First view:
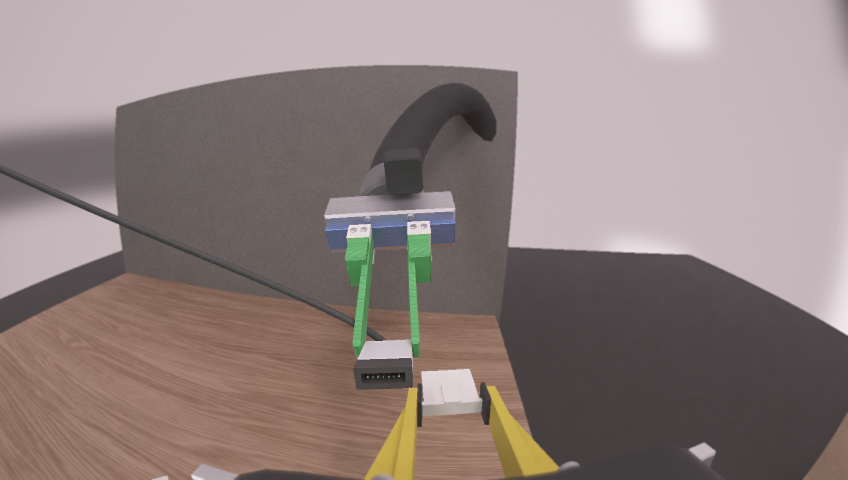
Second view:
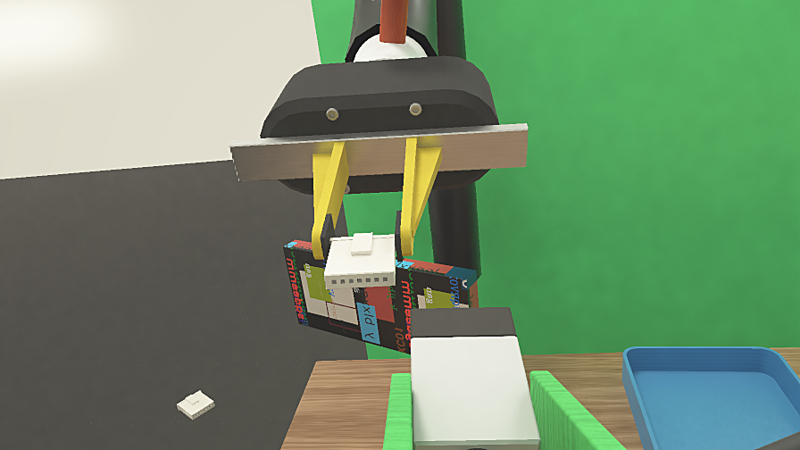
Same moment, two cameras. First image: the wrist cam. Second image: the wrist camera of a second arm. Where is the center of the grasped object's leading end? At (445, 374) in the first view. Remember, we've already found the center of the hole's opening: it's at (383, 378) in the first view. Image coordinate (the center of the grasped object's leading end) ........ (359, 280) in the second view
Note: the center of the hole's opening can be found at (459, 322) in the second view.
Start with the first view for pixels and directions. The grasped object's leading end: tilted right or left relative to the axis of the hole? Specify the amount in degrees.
left, 0.9 degrees
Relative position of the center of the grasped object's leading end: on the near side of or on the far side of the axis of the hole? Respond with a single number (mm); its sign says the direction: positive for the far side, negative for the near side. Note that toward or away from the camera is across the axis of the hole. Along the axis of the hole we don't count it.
-7
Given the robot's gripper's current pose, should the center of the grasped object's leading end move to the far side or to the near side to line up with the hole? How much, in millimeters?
far side, 7 mm
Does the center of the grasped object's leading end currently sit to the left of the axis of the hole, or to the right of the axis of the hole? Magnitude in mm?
right, 28 mm
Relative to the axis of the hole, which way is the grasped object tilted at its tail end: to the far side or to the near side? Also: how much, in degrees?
far side, 9.7 degrees
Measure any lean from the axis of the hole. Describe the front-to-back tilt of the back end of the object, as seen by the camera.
Leaning away from the camera
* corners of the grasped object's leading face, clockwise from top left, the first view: (421, 371), (469, 368), (468, 377), (421, 380)
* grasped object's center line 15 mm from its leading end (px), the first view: (449, 395)
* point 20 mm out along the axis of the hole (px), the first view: (379, 397)
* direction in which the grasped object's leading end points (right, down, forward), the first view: [-0.06, -0.16, 0.99]
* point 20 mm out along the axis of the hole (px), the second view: (453, 276)
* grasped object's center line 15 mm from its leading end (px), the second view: (362, 256)
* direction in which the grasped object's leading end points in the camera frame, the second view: [0.00, 0.42, -0.91]
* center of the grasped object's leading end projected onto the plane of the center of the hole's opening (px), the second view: (356, 310)
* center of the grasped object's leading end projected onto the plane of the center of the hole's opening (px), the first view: (443, 364)
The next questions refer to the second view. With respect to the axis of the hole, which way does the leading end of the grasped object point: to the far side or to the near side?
near side
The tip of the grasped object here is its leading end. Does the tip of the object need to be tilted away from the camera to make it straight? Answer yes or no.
yes
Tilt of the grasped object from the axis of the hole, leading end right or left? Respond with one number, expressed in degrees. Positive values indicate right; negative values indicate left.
0.3
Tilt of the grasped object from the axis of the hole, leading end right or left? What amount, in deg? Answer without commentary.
right, 0.3 degrees
